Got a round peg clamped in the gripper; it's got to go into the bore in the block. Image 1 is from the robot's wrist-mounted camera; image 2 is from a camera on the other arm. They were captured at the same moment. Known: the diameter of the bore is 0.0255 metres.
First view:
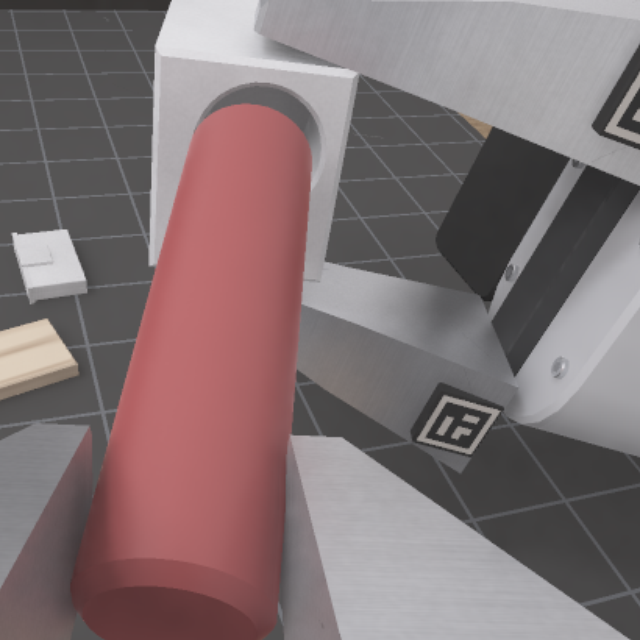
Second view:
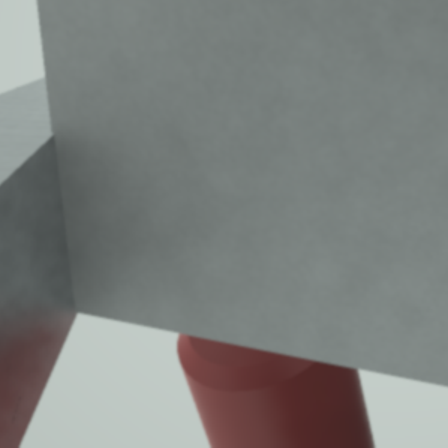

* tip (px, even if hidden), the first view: (251, 156)
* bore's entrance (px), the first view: (259, 152)
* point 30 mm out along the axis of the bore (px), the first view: (262, 216)
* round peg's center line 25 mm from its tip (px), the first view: (236, 239)
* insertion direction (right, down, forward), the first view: [-0.02, -0.62, 0.79]
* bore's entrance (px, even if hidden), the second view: (279, 252)
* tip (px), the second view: (258, 310)
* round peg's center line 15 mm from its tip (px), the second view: (280, 388)
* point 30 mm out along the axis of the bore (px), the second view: (275, 424)
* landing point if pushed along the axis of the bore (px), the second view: (258, 238)
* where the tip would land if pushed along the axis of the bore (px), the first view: (250, 134)
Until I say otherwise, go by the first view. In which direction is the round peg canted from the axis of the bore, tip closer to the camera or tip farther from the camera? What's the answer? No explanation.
closer
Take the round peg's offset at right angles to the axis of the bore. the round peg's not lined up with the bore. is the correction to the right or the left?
to the right
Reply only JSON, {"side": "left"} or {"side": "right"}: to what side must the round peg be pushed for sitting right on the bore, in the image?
{"side": "right"}
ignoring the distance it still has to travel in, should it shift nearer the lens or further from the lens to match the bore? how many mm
further from the lens, 3.7 mm
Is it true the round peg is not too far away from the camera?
Yes
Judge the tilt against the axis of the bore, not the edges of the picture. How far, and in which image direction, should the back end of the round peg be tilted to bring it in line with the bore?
6° to the right
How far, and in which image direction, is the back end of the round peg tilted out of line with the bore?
6° to the left
